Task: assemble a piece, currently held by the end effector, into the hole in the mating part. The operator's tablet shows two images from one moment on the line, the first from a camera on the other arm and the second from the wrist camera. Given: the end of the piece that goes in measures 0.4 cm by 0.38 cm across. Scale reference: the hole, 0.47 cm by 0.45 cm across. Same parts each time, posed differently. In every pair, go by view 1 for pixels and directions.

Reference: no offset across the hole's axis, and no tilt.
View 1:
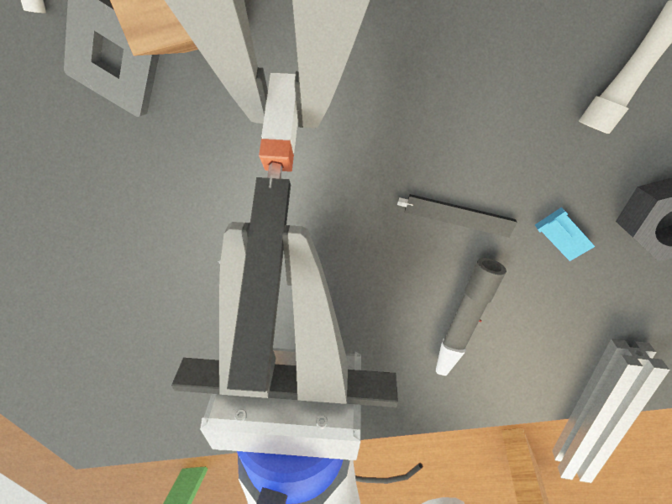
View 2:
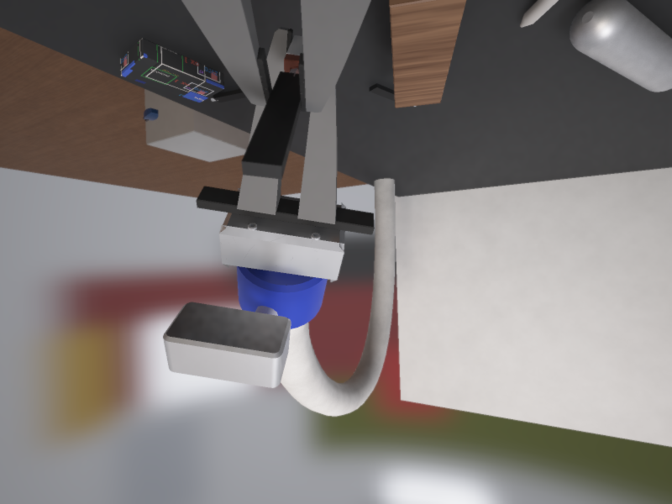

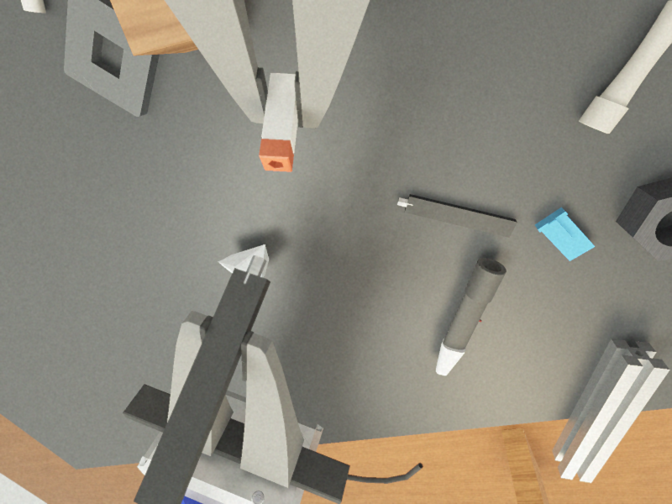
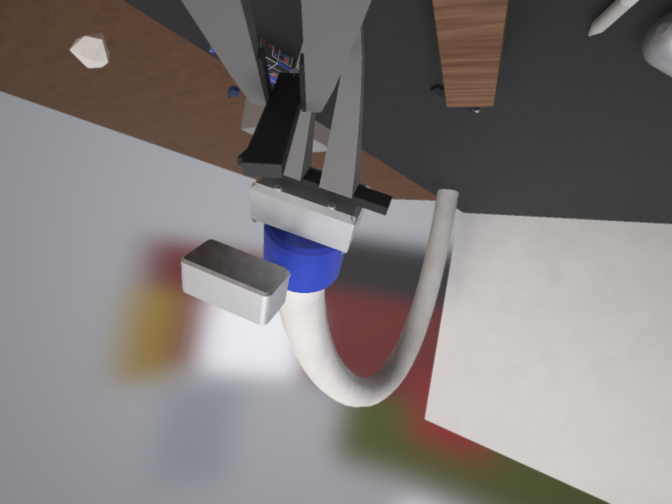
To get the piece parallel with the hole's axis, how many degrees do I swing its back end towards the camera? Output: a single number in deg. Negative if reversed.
+4
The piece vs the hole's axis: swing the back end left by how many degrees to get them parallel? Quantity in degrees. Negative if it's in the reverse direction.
-15
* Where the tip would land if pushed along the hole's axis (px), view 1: (272, 162)

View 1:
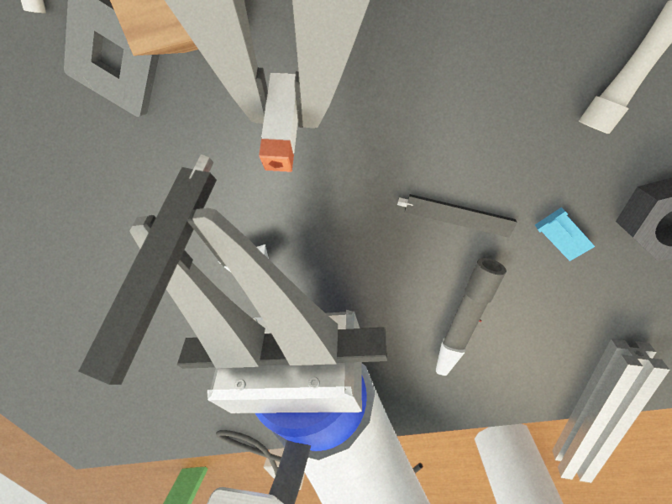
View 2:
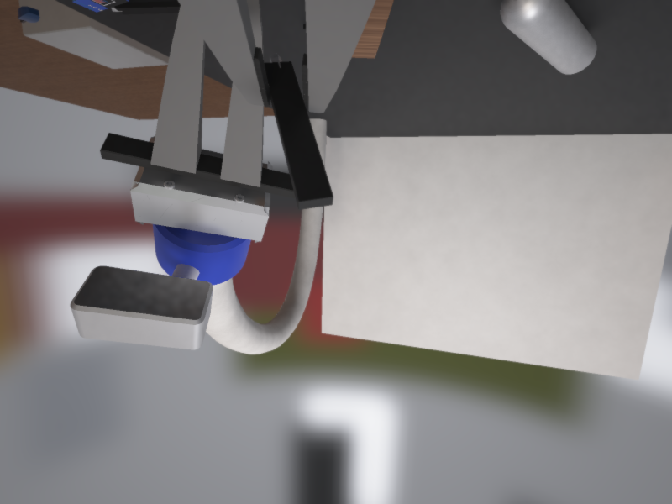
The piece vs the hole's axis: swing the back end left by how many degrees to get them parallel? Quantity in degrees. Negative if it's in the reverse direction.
-14
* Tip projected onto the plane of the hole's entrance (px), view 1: (207, 155)

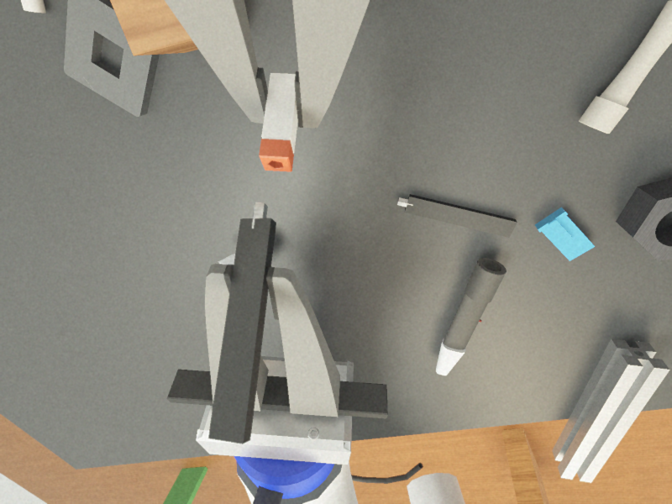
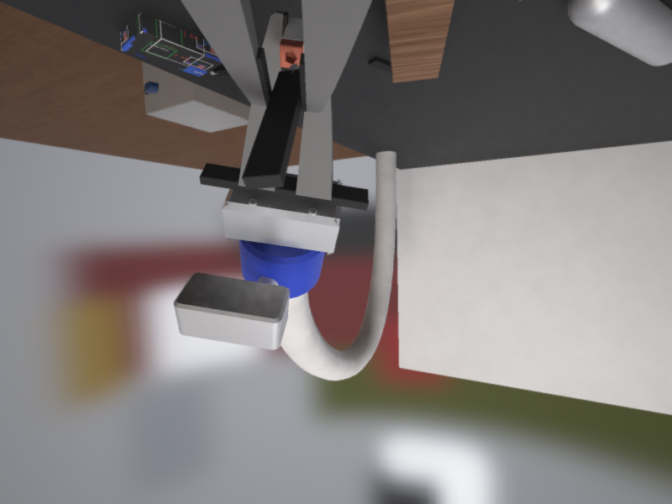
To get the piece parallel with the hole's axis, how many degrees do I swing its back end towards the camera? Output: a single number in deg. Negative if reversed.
0
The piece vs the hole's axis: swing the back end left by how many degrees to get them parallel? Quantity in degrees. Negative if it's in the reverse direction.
0
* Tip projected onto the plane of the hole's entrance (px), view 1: (265, 166)
